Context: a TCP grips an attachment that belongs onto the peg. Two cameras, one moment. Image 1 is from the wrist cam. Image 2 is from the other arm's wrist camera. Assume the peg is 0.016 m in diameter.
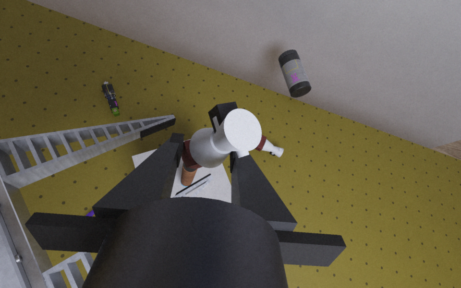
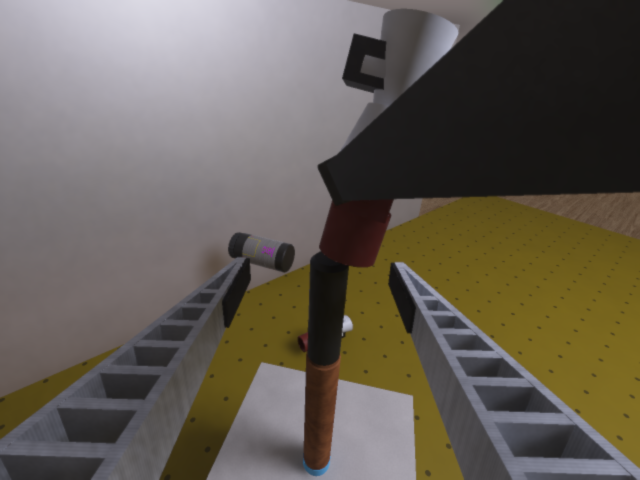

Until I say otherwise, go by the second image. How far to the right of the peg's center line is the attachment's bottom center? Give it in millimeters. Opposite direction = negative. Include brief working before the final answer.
Bottom at [346, 254], peg at [330, 257]
Gap along the axis ≈ 4.7 mm
Pushed straight on, it lands at [345, 264]
Its miss has a component of 16.0 px right
Scale that way ≈ 2.53 px/mm
Offset = 16.0 / 2.53 = 6.3 mm
Answer: 6.3
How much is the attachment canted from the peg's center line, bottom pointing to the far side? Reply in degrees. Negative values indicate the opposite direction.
-11
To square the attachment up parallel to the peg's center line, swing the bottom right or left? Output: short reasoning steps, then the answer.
Bottom at [346, 254]
50 mm back along its center line: [390, 118]
If it were straight, that would be at [360, 114]
The difference has a component of 32.4 px right
At about 3.19 px/mm, that's 32.4 / 3.19 = 10.2 mm
Its top leans asin(10.2 / 50) = 12° that way, so its bottom points left
Answer: right
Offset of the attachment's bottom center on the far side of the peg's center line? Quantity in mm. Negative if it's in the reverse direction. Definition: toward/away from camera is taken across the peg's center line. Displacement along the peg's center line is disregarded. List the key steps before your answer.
The second image: bottom at [346, 254], peg at [330, 257]
The first image: bottom at [194, 155], peg at [194, 148]
Let g be the gap along the axis, d the offset away from the second image's camera, and s the offset to the right in the second image
s ≈ 6.3 mm
In the second image it looks 1.7 mm out along the axis: 0.84 g + 0.54 d - 0.02 s = 1.7
In the first image it looks 1.0 mm across the axis (right is positive): 0.76 d + 0.65 s = 1.0
Solving: g = 4.8 mm, d = -4.1 mm
Answer: -4.1
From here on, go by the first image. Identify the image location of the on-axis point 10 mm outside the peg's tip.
[195, 144]
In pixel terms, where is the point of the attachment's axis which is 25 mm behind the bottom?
[205, 149]
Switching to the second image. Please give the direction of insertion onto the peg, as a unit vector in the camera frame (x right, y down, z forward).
[-0.04, 0.87, 0.49]
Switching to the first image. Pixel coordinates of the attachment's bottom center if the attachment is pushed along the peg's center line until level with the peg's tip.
[193, 157]
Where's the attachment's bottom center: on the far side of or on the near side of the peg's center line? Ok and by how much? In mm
7.5 mm to the near side
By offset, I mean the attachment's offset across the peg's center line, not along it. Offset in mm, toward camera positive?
7.5 mm
